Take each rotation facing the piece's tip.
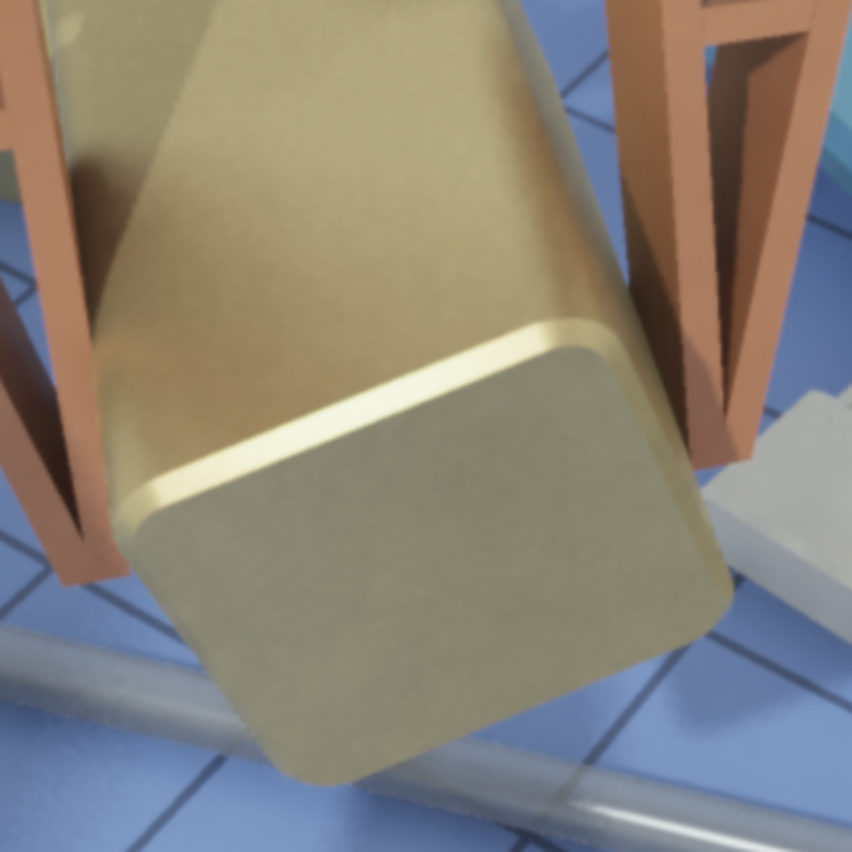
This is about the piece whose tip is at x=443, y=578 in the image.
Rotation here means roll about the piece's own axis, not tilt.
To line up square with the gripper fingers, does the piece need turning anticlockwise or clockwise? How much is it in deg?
18 degrees clockwise
